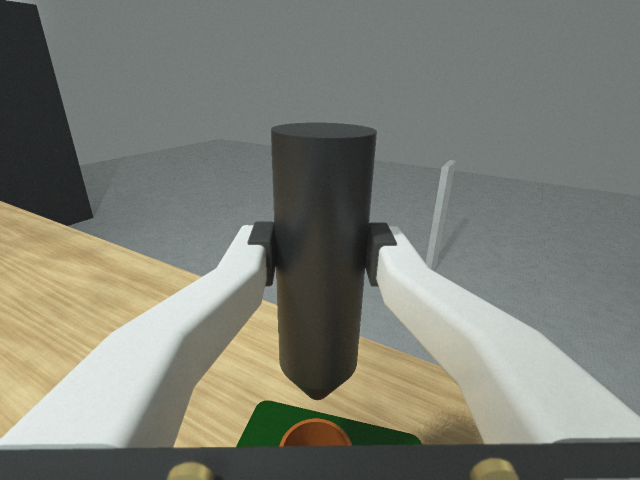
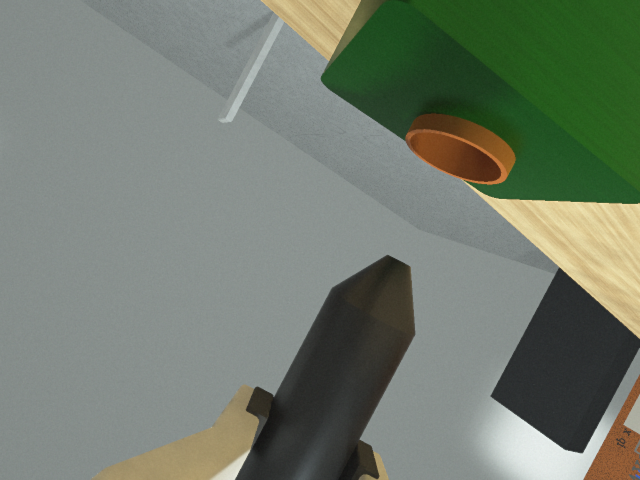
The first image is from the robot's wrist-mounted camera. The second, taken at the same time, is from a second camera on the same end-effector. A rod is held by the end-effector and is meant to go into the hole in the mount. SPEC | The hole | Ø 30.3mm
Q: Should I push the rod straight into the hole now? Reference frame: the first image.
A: Yes. It's lined up and straight, so guide it straight in.
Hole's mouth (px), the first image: (315, 451)
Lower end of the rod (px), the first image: (317, 391)
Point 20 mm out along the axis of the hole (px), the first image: (316, 420)
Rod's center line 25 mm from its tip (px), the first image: (318, 343)
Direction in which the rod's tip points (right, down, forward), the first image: [-0.02, 0.91, 0.42]
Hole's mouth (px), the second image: (453, 158)
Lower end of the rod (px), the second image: (398, 260)
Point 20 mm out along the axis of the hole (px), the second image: (424, 213)
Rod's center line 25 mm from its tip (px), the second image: (362, 329)
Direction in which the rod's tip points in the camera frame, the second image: [0.47, -0.88, -0.01]
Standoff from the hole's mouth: 37.2 mm
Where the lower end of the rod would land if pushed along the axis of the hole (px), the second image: (453, 158)
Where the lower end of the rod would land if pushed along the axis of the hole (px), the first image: (316, 451)
